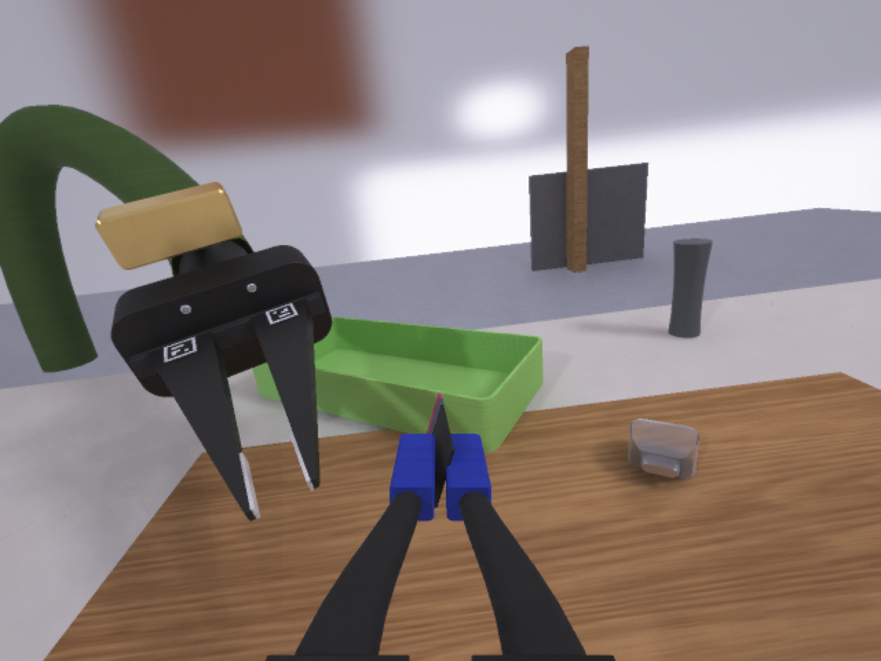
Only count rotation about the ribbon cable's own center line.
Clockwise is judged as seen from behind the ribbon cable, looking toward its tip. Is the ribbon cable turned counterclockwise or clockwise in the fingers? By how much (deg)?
Clockwise, 16 degrees
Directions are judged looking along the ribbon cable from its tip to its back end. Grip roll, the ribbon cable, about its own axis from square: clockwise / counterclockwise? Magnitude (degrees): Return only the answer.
Counterclockwise, 16 degrees
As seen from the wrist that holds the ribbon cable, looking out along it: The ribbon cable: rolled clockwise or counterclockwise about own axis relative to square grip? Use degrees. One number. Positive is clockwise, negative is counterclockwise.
16
